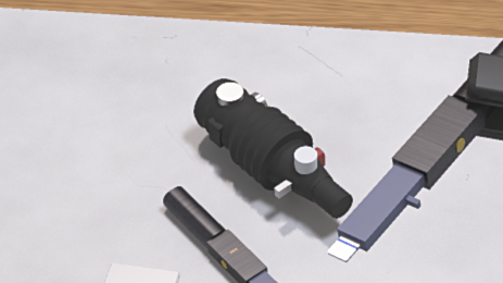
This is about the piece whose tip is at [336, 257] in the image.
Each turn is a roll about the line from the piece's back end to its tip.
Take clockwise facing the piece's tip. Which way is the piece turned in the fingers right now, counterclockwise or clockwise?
Counterclockwise
